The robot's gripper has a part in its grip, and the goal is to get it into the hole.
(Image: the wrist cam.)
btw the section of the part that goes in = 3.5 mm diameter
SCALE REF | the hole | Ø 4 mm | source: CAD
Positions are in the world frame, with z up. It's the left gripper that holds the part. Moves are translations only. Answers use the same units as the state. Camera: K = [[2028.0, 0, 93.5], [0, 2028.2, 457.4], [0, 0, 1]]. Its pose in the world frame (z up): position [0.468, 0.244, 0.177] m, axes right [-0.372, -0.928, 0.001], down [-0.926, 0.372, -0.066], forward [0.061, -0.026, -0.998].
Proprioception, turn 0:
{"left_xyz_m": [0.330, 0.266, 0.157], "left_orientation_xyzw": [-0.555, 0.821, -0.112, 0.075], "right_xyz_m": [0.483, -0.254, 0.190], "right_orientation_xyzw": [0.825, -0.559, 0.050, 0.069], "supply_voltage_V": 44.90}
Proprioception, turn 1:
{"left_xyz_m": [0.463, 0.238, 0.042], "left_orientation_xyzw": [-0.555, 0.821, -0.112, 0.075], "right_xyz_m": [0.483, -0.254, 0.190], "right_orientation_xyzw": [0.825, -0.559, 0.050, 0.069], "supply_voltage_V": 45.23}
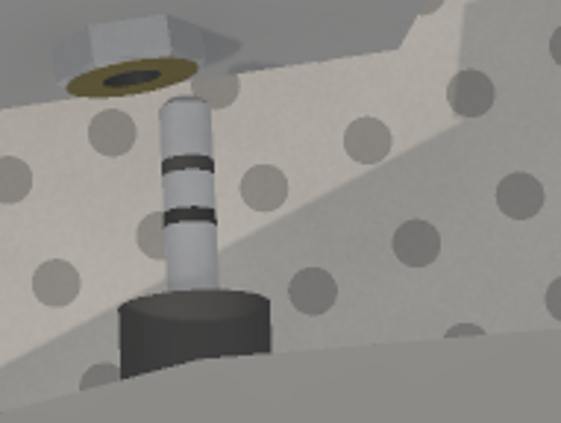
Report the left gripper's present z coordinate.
0.042

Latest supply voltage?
45.23 V
